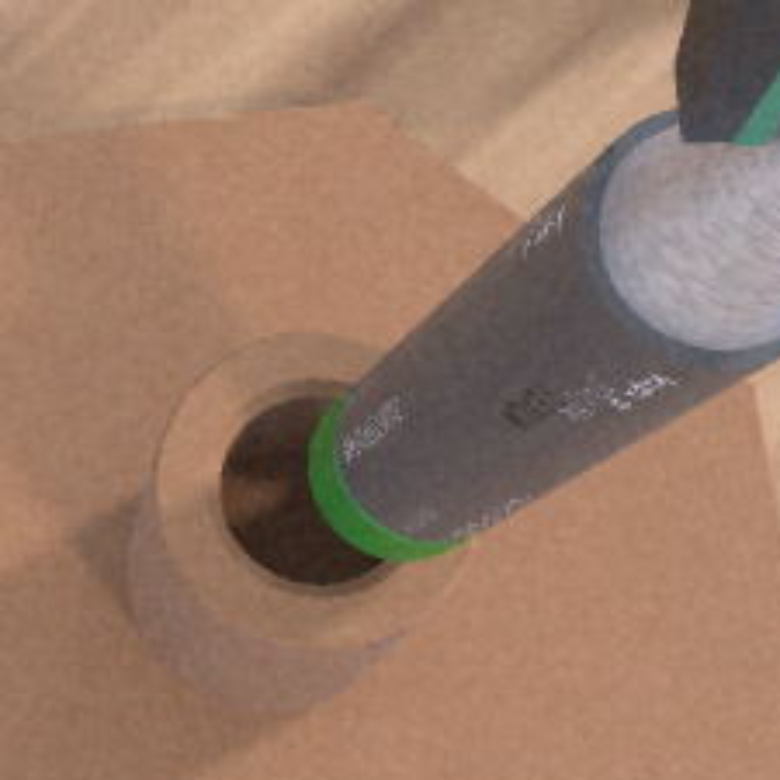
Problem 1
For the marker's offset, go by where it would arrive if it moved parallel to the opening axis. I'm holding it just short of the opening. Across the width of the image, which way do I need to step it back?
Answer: To the left.

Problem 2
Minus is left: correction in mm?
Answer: -6.2 mm

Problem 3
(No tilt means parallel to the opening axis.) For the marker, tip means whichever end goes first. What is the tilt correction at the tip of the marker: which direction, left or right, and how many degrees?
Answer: Right, 6°

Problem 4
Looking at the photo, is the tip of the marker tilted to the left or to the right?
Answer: To the left.
